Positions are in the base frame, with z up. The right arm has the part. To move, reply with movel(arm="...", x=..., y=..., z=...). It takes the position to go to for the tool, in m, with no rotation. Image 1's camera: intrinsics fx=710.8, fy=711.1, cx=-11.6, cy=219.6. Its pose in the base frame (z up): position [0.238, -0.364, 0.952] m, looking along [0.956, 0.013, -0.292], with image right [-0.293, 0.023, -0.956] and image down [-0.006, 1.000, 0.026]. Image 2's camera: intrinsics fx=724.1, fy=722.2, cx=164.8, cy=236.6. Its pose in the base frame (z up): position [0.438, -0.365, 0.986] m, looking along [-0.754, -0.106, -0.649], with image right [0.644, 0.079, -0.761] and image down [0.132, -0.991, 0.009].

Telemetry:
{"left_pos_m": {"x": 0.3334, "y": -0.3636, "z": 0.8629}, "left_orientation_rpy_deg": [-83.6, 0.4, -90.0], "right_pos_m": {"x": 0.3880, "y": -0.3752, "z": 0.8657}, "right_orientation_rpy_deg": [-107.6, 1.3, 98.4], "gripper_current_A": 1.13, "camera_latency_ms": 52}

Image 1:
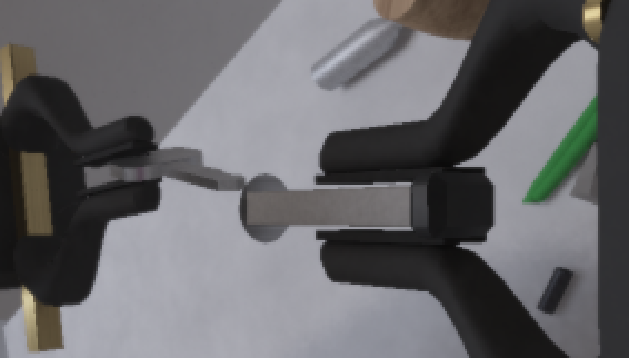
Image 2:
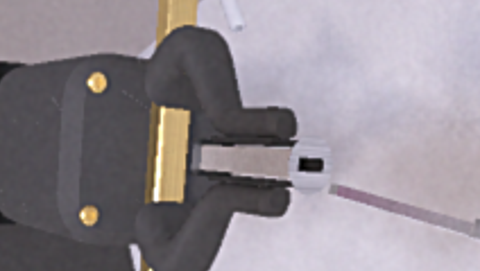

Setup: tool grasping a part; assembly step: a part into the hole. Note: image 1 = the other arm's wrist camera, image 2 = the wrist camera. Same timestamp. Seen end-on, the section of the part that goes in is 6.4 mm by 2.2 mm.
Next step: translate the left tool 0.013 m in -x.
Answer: movel(arm="left", x=0.3204, y=-0.3636, z=0.8629)
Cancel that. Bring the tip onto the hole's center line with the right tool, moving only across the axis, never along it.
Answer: movel(arm="right", x=0.3880, y=-0.3707, z=0.8659)
